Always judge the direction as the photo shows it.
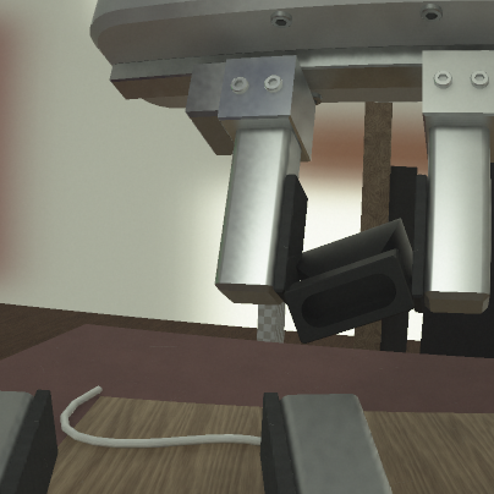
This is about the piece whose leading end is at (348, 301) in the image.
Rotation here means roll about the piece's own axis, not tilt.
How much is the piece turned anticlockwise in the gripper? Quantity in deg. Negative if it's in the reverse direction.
+20
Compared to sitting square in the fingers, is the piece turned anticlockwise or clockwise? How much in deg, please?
Anticlockwise, 20°
